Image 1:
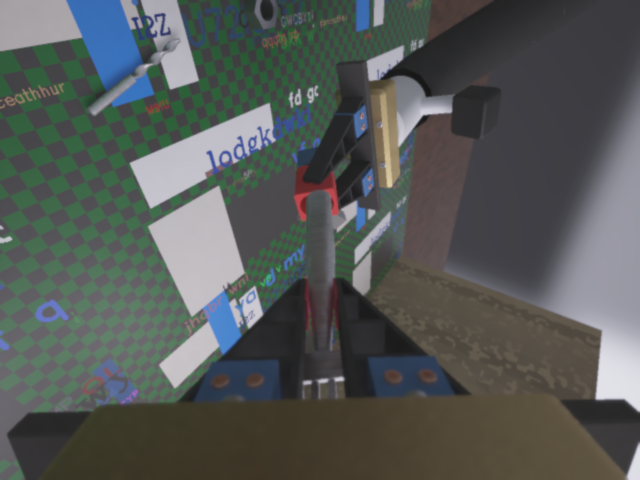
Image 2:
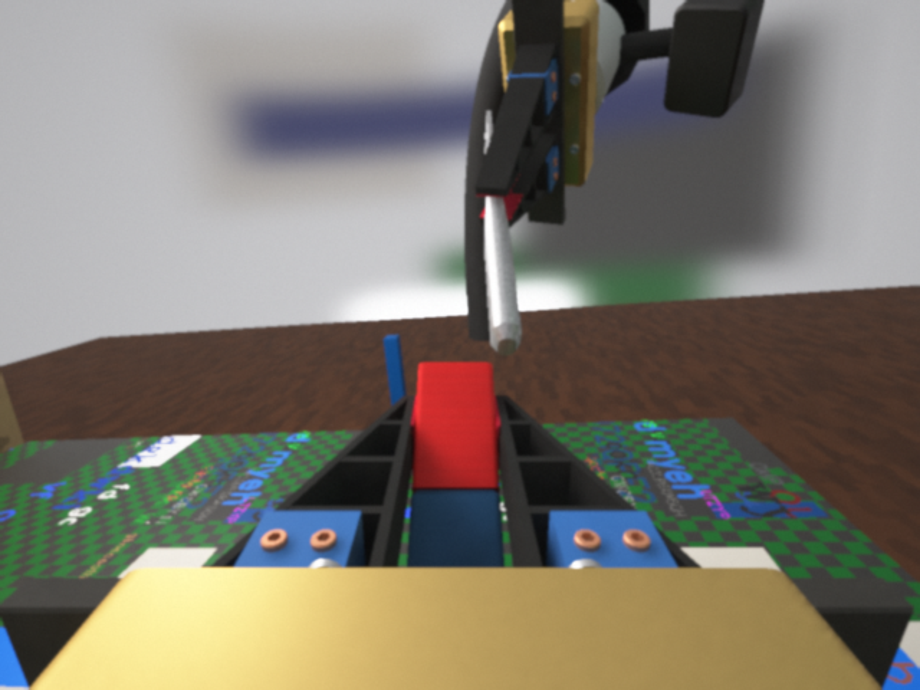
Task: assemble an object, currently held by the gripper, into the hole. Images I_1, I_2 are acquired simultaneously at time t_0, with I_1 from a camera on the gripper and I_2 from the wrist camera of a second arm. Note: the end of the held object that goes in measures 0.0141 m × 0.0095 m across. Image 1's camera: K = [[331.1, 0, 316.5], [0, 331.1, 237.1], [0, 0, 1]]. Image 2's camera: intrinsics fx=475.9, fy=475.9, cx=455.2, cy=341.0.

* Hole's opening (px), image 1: [316, 205]
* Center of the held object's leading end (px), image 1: [318, 194]
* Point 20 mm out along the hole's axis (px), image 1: [317, 224]
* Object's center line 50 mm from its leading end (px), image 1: [320, 253]
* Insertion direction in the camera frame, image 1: [-0.01, -0.65, 0.76]
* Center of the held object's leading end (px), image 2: [506, 347]
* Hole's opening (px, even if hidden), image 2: [455, 388]
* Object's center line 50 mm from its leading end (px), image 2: [497, 243]
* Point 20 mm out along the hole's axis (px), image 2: [455, 336]
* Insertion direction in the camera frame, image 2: [0.00, 0.77, -0.64]
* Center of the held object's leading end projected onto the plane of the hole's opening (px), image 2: [509, 380]
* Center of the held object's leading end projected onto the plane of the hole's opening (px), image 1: [318, 183]

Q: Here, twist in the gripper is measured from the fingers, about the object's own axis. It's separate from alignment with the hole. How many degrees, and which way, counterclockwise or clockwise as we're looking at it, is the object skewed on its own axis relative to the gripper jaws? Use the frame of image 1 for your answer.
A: 10 degrees counterclockwise

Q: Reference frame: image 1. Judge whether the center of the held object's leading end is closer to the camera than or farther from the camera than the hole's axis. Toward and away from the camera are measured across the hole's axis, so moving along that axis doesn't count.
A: Closer

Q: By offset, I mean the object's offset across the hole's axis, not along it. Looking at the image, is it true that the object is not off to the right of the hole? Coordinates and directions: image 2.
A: No

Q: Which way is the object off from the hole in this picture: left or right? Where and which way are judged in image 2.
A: right
